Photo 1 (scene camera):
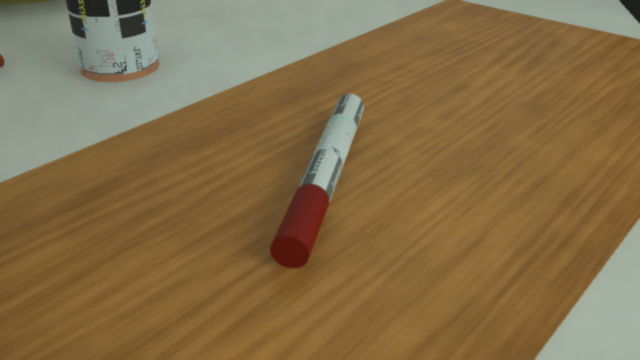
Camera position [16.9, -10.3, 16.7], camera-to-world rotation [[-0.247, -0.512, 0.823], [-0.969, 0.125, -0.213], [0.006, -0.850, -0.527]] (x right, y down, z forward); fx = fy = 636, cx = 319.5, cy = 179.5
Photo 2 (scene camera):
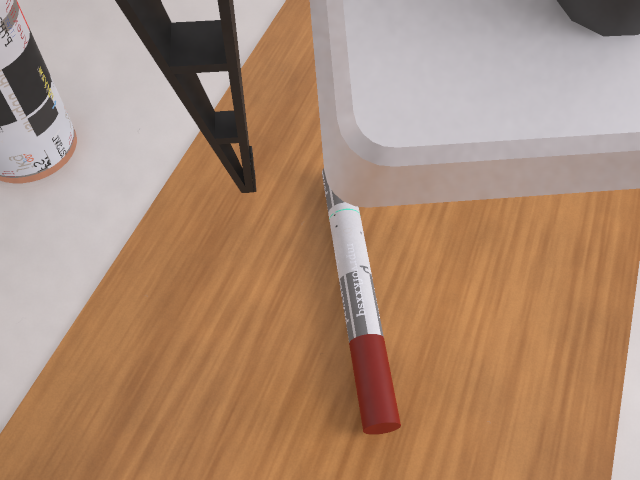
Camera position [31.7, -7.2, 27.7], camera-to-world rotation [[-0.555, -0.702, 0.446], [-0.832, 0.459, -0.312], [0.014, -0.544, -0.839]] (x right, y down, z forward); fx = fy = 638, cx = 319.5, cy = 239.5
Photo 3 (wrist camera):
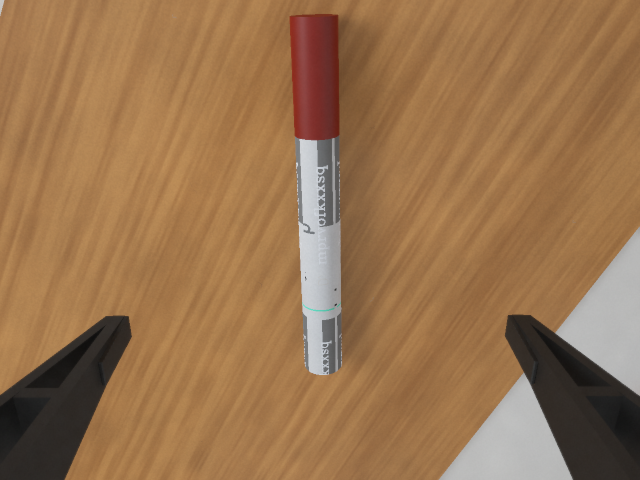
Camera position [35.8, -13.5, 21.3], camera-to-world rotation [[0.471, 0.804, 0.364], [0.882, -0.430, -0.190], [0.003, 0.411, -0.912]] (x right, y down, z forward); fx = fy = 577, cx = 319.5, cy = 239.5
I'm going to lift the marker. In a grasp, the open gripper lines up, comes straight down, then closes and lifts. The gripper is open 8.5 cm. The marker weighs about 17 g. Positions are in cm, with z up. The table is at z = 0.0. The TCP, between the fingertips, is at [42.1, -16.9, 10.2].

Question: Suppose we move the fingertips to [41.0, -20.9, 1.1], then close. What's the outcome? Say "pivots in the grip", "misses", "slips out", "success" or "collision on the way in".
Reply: collision on the way in

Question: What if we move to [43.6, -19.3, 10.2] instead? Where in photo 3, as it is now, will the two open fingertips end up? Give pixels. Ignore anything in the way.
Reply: [84, 414] and [432, 413]

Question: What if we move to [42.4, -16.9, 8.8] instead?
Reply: [153, 303] and [492, 302]

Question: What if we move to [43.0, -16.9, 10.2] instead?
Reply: [152, 354] and [519, 353]

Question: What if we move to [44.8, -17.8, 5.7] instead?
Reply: [197, 323] and [464, 322]

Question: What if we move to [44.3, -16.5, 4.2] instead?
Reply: [232, 271] and [486, 270]
